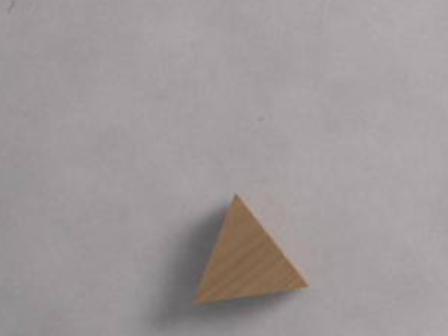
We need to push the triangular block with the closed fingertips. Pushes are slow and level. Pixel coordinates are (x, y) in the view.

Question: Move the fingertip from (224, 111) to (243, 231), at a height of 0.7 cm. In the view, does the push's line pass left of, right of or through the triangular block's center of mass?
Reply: Through it

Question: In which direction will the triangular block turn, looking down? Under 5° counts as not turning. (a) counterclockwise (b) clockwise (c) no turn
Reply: c
